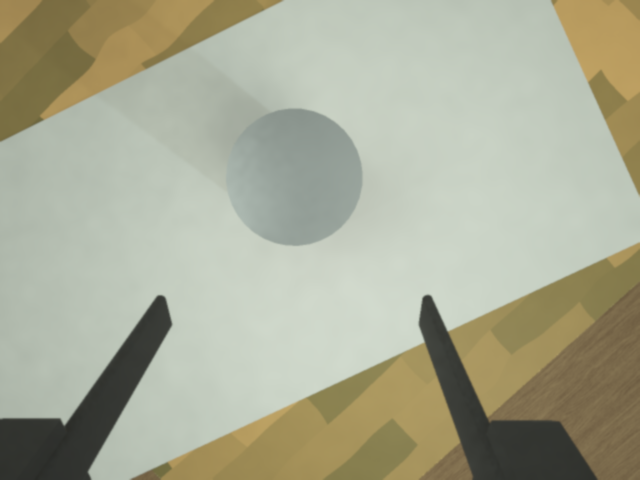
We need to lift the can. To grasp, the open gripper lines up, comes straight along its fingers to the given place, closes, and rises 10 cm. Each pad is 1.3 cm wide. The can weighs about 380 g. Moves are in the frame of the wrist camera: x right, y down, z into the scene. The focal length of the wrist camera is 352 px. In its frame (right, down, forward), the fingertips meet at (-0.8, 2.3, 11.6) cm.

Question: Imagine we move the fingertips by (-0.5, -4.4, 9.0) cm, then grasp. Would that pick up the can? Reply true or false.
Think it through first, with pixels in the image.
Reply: Open fingertips: (227, 204) and (367, 203)
Their height above the table: 9.4 cm
Way in: clear.
The fingers overlap it by 2.0 cm from their tips.
Width at the pads: 7.1 cm
Once gripped, the pads press on it about 15° from head-on.
Weight: about 380 g
Center of mass: (301, 188)
The pads can hold that.
Answer: true

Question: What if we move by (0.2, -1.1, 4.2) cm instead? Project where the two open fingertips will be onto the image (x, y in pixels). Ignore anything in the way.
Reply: (215, 265) and (397, 265)

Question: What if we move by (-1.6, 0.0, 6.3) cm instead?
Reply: (191, 285) and (352, 285)
